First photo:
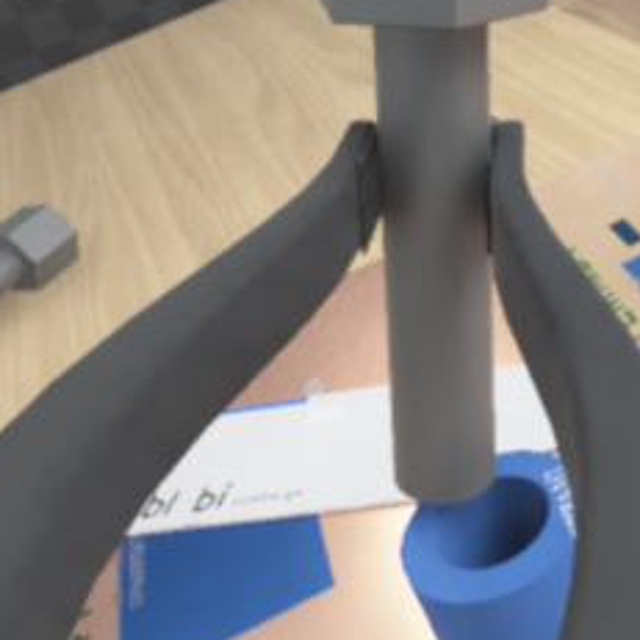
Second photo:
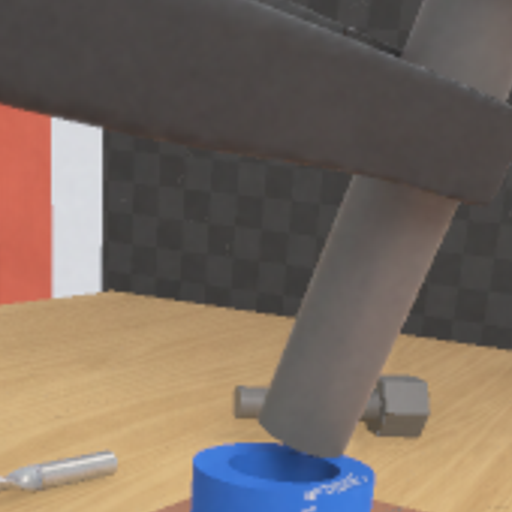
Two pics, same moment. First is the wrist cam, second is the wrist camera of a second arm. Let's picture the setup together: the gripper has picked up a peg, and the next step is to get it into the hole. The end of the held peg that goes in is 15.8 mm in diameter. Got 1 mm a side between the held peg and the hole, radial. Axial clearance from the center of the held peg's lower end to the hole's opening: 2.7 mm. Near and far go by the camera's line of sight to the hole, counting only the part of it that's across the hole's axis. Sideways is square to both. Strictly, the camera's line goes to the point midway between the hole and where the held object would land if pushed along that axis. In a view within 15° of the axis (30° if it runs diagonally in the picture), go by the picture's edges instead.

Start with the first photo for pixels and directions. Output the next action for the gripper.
Swing the peg's top 19° left, pivoting on its bottom. Move the peg 3.4 mm right and 11.7 mm toward the camera. Then guide it straight in.
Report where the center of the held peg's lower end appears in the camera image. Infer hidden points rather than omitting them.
(445, 472)
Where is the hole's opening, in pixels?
(492, 521)
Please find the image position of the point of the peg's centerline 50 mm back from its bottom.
(435, 169)
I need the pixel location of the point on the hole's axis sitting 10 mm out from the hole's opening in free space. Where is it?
(469, 470)
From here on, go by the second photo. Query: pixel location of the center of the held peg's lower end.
(301, 433)
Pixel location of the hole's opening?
(284, 466)
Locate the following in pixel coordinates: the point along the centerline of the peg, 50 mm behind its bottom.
(433, 124)
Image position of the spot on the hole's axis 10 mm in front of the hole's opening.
(290, 402)
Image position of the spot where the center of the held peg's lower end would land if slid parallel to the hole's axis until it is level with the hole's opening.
(299, 448)
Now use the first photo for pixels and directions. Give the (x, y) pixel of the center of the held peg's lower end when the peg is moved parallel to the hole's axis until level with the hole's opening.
(450, 485)
